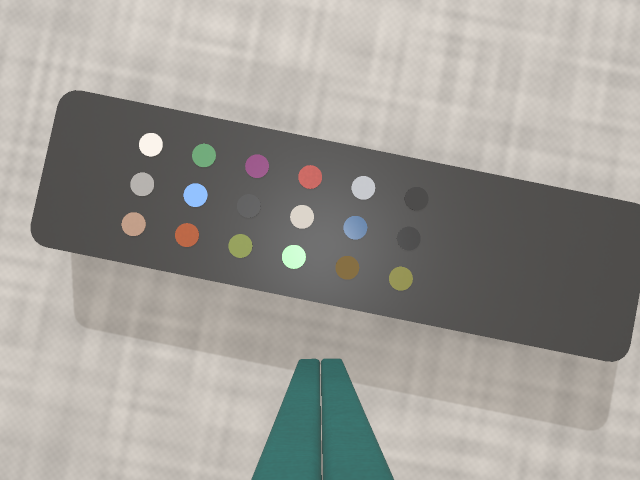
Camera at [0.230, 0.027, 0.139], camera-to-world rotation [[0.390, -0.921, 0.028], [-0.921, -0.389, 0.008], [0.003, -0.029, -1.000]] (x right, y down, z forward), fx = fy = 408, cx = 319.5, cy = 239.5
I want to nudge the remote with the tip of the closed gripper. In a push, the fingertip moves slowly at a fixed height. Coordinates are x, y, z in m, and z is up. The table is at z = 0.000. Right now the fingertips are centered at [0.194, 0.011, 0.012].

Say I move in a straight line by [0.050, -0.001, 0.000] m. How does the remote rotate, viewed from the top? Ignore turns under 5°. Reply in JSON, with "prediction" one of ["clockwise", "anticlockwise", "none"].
{"prediction": "anticlockwise"}

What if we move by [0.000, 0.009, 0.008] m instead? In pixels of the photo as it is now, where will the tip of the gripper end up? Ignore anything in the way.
[292, 376]
